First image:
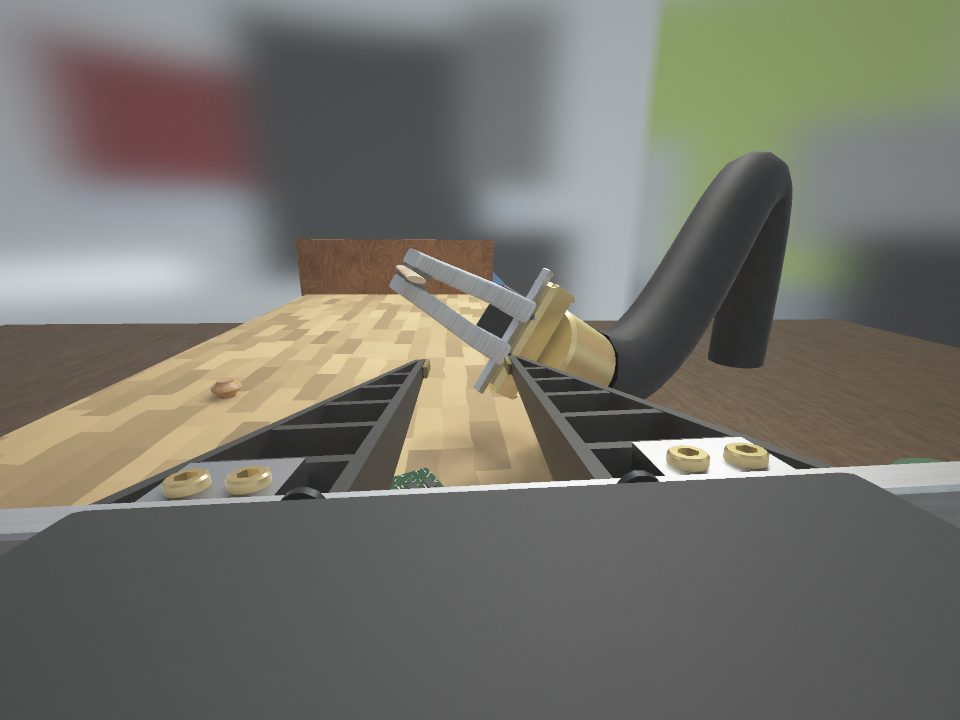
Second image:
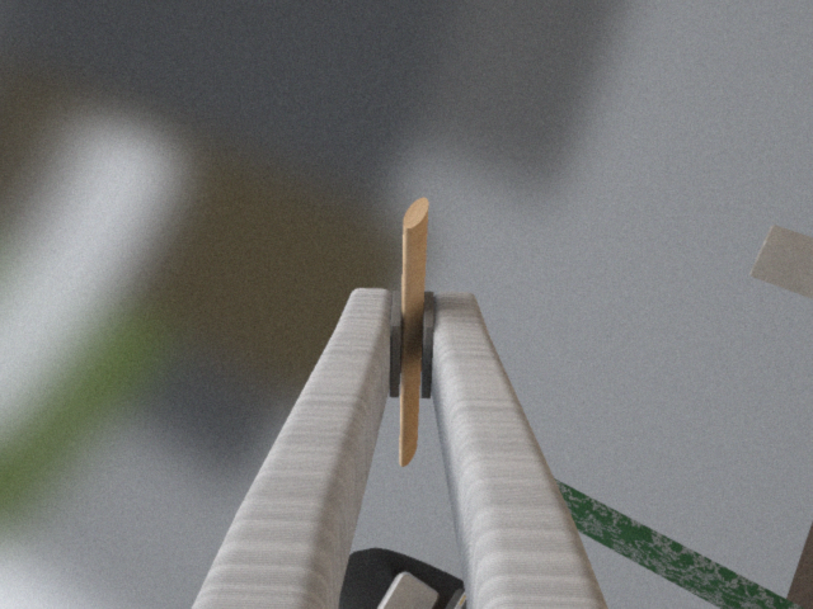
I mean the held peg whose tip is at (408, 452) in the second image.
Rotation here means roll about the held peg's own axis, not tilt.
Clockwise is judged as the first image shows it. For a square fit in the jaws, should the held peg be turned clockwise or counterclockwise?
Clockwise
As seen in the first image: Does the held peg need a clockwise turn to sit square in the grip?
Yes
